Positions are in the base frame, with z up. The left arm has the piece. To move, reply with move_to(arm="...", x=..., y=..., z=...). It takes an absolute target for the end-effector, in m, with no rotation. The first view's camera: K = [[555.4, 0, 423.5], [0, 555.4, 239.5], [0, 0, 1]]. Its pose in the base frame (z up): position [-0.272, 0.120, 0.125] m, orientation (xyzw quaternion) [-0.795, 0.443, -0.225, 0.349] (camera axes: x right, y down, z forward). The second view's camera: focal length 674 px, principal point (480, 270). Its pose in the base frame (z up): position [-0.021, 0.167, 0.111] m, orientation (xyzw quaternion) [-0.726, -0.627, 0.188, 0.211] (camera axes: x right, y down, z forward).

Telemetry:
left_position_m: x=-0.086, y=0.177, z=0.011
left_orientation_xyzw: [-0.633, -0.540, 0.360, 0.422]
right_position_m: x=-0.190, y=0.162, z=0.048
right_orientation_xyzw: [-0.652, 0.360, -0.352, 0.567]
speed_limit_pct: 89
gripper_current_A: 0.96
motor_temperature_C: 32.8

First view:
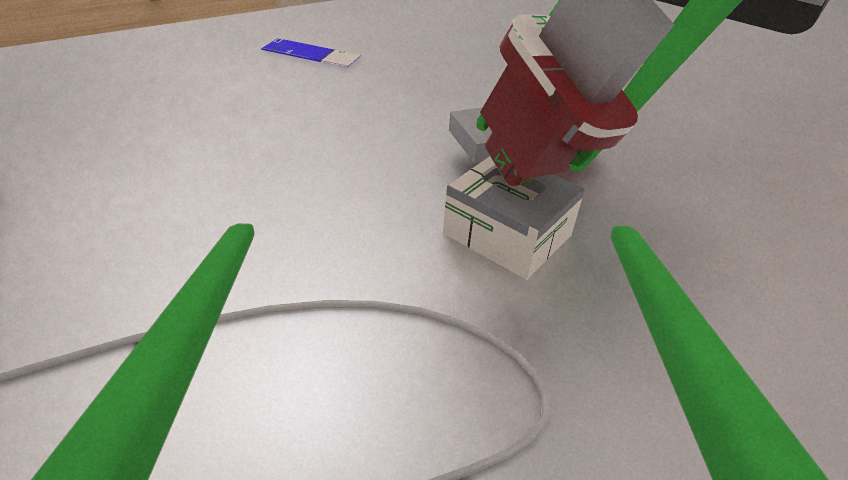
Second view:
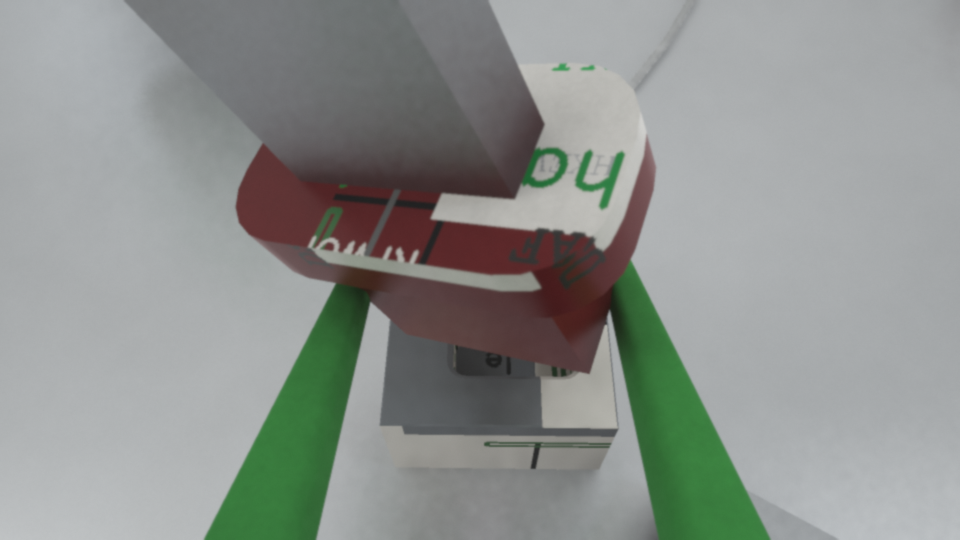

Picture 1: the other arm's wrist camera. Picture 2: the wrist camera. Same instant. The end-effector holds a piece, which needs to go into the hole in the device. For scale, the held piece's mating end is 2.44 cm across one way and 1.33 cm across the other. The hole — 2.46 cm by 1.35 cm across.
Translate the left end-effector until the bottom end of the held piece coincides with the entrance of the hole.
move_to(arm="left", x=-0.087, y=0.173, z=0.004)
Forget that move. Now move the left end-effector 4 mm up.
move_to(arm="left", x=-0.086, y=0.177, z=0.015)
